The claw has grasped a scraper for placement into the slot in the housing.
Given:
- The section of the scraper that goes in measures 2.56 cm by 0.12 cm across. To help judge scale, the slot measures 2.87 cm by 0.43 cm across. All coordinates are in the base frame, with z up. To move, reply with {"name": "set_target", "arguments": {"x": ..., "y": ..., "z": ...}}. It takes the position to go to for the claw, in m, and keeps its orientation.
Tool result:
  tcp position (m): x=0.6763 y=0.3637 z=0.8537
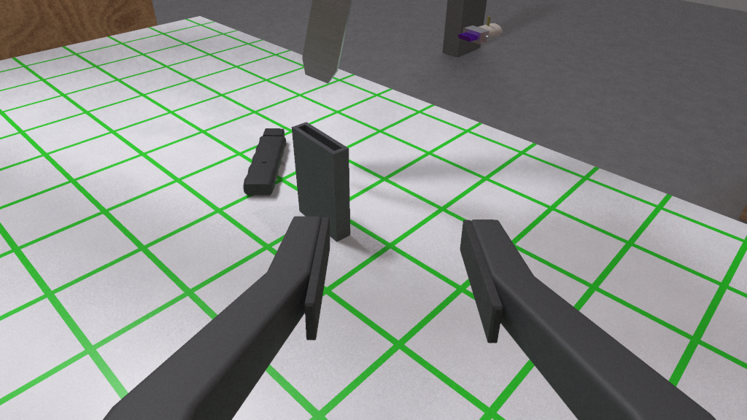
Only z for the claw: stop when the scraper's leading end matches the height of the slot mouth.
{"name": "set_target", "arguments": {"x": 0.6763, "y": 0.3637, "z": 0.8492}}
